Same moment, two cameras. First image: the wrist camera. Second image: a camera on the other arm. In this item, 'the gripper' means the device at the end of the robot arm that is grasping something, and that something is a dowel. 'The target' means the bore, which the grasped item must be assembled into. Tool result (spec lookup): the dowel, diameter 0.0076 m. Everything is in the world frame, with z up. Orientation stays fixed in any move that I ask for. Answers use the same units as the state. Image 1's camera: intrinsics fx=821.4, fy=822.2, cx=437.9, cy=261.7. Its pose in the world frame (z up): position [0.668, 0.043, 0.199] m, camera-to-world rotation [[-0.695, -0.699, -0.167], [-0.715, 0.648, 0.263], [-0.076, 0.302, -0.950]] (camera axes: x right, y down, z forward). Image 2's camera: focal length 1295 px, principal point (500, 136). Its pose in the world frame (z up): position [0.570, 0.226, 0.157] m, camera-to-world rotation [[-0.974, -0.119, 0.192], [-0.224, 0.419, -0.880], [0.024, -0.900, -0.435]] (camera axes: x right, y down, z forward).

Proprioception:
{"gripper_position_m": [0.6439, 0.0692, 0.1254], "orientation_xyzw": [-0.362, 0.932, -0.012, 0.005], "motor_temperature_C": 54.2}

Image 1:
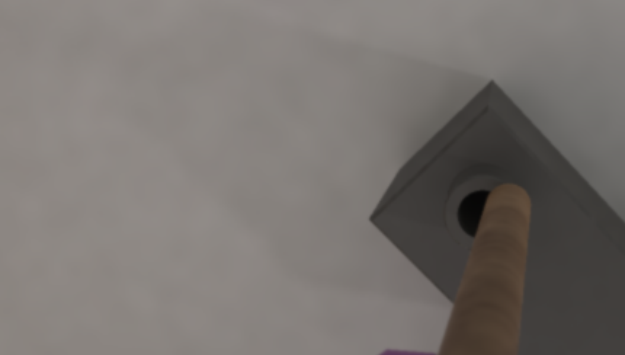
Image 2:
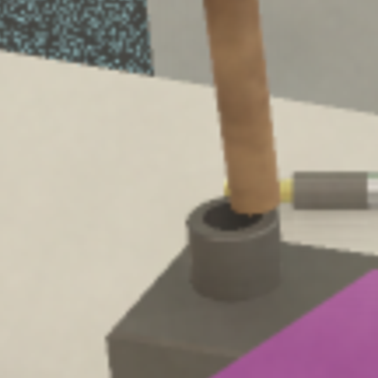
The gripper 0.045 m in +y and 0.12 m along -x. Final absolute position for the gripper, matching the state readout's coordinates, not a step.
[0.5239, 0.1142, 0.1254]
